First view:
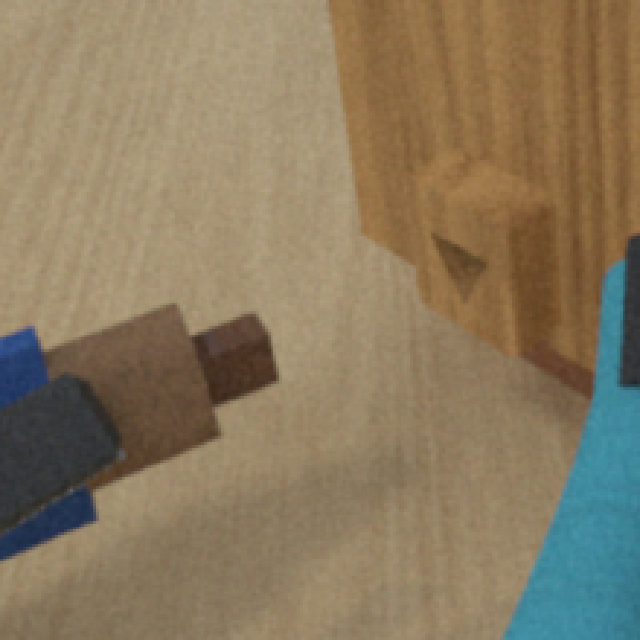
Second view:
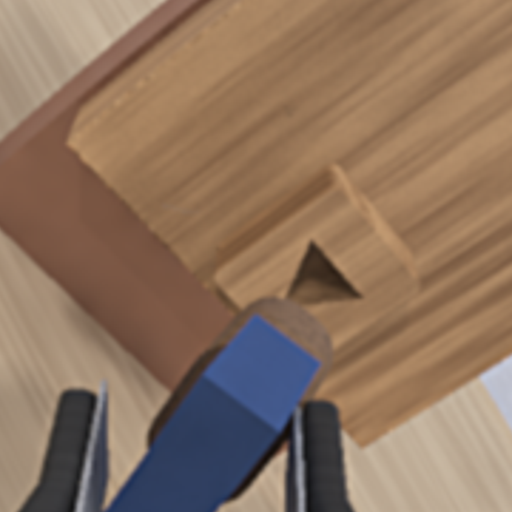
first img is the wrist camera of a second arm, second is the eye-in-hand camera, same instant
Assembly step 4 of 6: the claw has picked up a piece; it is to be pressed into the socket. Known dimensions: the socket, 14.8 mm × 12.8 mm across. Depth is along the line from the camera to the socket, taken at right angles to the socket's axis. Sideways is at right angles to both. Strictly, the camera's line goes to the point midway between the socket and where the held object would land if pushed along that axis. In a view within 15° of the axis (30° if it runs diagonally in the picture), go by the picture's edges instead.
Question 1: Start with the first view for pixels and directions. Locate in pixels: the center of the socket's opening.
(459, 266)
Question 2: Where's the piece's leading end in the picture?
(268, 341)
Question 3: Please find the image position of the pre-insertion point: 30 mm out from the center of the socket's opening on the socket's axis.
(311, 360)
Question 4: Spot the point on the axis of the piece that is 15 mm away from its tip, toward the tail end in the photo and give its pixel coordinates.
(171, 380)
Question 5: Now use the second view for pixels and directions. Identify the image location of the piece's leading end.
(281, 345)
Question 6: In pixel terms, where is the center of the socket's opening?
(318, 282)
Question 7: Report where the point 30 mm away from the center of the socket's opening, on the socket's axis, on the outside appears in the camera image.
(327, 381)
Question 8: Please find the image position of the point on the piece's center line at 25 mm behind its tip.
(233, 410)
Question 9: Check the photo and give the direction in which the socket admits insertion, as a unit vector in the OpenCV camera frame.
[0.01, -0.58, 0.82]
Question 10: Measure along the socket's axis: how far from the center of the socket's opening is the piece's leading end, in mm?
31.1 mm
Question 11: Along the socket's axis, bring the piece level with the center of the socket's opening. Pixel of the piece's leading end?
(277, 245)
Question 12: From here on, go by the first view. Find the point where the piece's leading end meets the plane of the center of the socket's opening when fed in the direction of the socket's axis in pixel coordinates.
(421, 248)
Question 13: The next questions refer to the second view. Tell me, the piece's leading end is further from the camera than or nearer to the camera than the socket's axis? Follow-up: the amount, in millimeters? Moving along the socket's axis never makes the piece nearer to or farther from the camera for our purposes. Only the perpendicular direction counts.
7.6 mm nearer
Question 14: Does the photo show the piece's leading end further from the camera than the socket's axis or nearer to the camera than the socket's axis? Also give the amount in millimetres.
7.6 mm nearer
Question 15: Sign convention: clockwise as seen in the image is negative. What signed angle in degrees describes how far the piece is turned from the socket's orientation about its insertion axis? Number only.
18
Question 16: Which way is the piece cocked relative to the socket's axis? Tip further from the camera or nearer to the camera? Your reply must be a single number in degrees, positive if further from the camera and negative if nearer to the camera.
14
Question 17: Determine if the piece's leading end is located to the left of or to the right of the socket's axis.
left
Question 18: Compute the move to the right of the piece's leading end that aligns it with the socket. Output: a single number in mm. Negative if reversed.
6.4
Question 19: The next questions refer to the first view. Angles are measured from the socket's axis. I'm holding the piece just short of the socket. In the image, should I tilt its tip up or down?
Up
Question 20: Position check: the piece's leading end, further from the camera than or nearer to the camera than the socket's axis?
further
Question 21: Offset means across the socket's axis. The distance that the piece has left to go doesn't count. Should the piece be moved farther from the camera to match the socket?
No
